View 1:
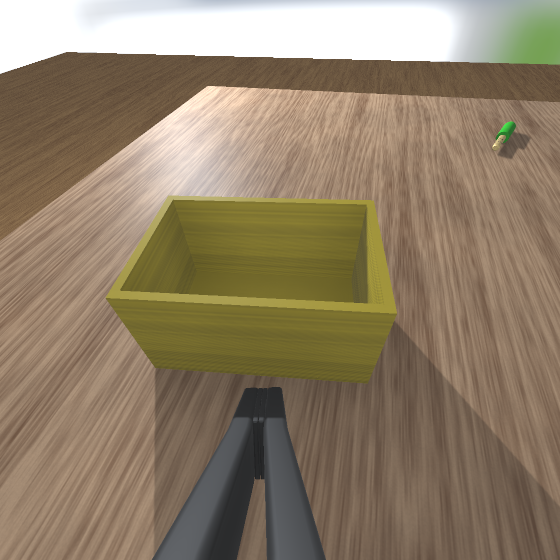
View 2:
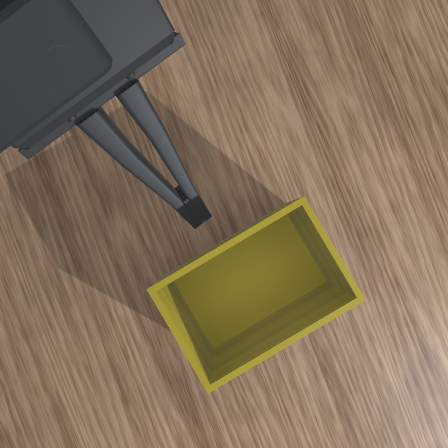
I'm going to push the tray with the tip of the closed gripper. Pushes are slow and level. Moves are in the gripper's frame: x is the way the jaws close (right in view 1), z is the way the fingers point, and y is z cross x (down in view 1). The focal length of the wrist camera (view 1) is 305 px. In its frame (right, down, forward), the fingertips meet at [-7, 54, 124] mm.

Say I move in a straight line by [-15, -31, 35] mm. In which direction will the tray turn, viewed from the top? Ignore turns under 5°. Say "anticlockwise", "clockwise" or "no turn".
clockwise
